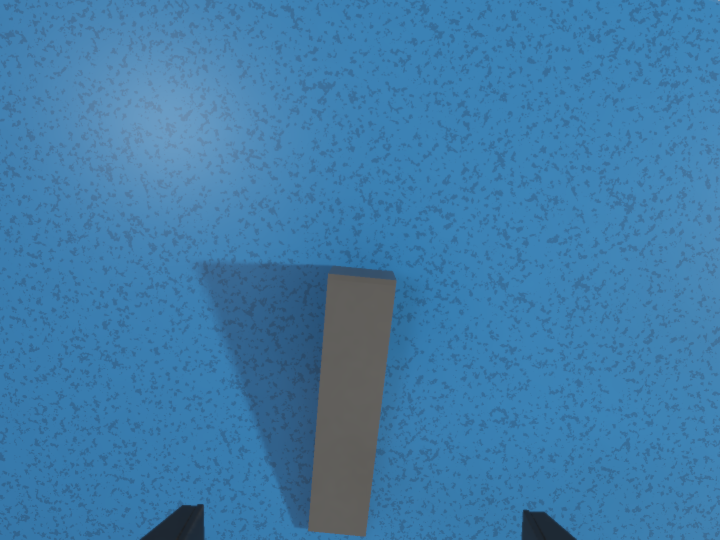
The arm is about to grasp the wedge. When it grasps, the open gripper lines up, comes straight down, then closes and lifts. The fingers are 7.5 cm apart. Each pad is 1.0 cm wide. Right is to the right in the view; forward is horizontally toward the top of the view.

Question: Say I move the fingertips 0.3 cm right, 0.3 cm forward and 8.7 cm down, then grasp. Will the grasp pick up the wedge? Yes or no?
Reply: Yes

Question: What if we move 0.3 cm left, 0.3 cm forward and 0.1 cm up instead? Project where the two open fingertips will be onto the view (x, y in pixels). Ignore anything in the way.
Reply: (190, 513) and (511, 519)

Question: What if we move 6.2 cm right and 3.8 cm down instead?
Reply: (443, 451) and (691, 456)

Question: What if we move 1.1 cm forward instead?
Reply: (203, 480) and (523, 485)

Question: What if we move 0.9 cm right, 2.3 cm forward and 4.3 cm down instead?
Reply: (271, 373) and (514, 377)
